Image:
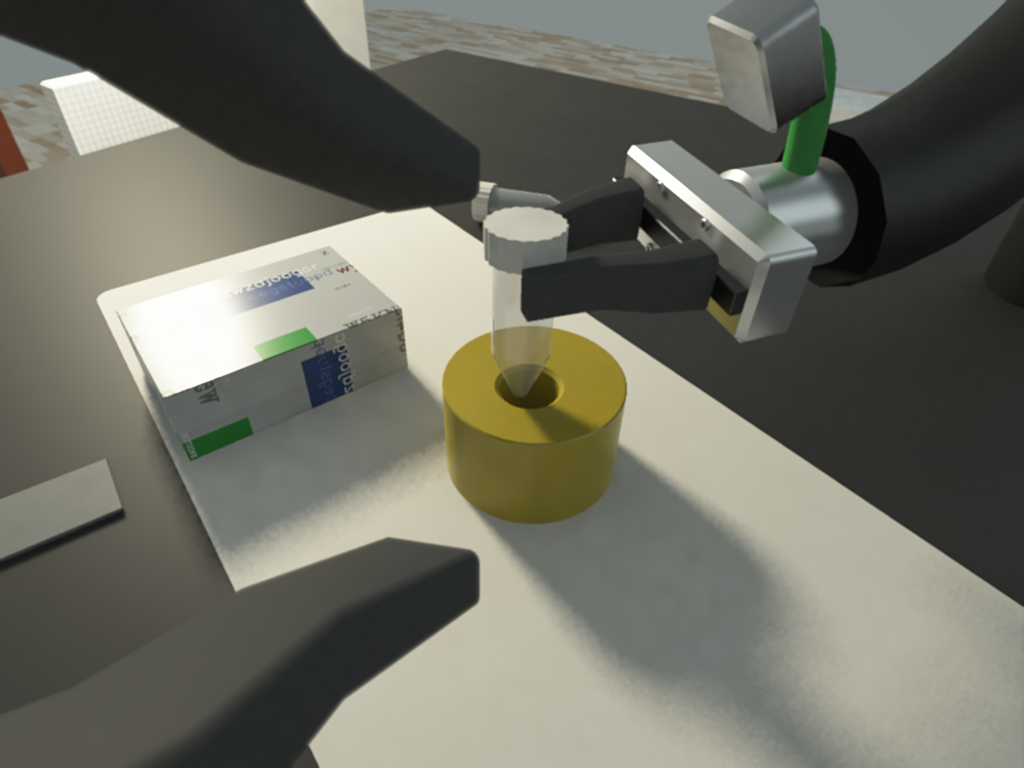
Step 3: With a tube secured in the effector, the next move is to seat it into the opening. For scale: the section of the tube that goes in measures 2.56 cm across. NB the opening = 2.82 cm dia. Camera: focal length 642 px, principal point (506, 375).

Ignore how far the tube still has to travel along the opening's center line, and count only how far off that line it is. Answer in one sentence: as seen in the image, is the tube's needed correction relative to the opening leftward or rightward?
Its needed correction is rightward.
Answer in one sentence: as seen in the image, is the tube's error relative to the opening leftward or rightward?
Its error is leftward.
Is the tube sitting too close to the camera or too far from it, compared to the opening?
Too close
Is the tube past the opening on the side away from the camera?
No
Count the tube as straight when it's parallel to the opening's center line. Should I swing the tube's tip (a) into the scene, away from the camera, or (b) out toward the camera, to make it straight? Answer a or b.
a
